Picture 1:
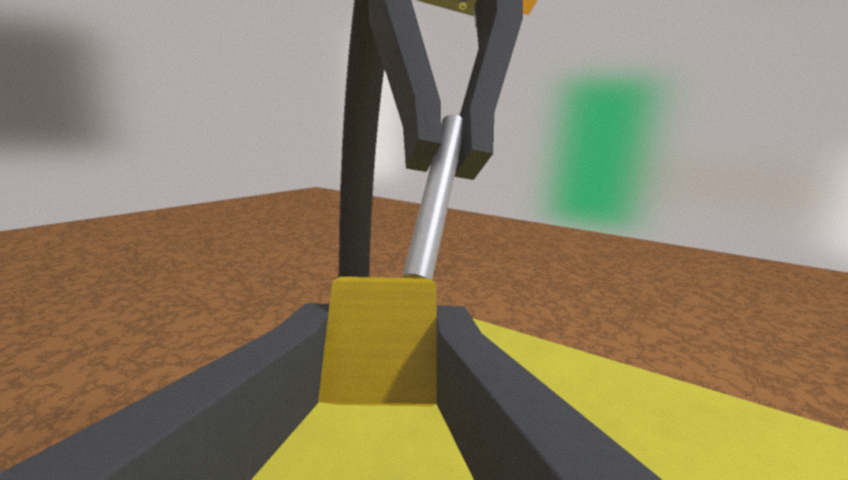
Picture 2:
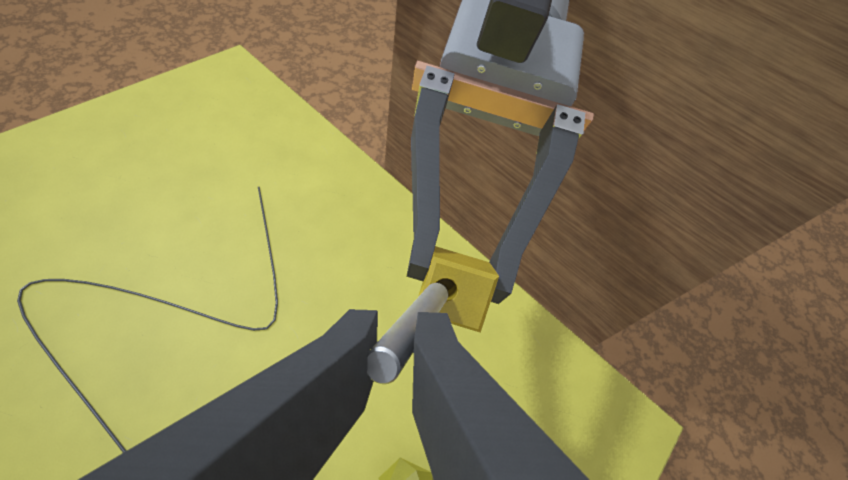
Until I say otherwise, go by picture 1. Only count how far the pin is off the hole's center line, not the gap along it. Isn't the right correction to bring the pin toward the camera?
Yes
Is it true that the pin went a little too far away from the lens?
Yes
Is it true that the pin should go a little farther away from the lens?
No
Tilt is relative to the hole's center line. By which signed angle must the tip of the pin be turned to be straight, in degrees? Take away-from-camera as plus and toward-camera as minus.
+3°
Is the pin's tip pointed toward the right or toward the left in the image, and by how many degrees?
Toward the left, 11°
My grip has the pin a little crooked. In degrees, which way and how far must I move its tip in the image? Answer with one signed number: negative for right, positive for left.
-11°
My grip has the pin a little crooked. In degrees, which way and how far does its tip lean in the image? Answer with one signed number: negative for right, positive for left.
11°
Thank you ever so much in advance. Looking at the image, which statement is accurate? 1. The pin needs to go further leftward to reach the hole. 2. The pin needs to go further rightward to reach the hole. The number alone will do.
1
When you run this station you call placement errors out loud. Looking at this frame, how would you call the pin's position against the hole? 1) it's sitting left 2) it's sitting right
2
